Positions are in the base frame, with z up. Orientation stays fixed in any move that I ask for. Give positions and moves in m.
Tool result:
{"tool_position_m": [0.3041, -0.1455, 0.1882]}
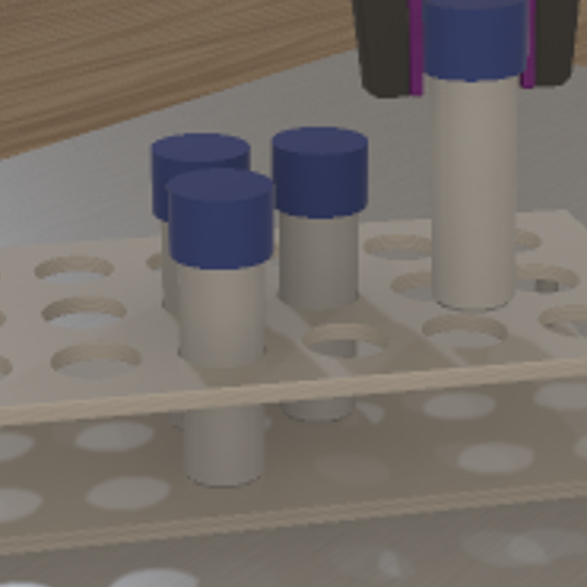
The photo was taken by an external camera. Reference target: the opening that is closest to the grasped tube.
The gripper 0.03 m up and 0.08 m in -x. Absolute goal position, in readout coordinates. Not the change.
[0.2241, -0.1455, 0.2182]
